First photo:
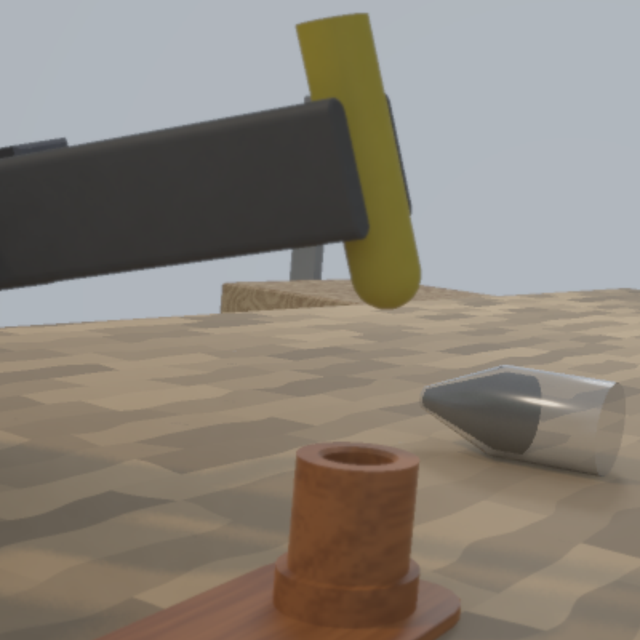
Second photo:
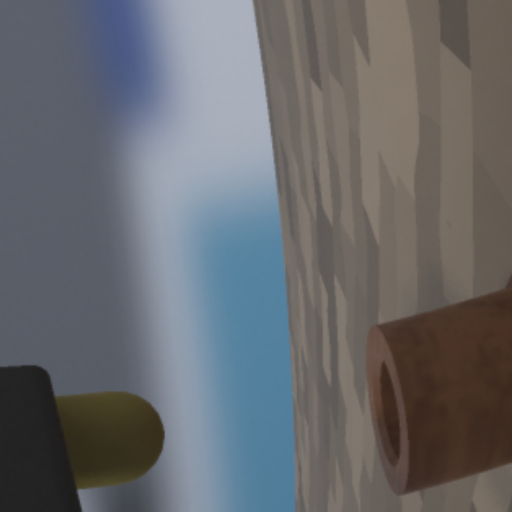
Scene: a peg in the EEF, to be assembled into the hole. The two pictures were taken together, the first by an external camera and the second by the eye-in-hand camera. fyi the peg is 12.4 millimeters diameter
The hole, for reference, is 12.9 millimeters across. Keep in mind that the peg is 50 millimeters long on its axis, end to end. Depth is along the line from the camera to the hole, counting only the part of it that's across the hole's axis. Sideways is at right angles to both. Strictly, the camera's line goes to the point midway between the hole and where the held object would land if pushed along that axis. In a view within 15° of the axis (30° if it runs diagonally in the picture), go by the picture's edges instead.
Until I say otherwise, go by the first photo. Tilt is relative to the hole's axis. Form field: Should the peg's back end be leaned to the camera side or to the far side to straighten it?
The back end should be leaned 4° to the far side.
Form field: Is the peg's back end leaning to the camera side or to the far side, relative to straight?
The back end leans 4° to the camera side.
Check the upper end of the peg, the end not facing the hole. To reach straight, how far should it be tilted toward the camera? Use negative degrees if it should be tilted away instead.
-4°
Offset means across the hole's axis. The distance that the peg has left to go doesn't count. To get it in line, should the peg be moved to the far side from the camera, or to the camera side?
To the far side from the camera, 2 mm.
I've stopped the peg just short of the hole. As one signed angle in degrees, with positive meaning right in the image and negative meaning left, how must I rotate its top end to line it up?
17°
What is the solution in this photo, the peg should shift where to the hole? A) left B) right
A
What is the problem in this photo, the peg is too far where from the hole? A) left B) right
B
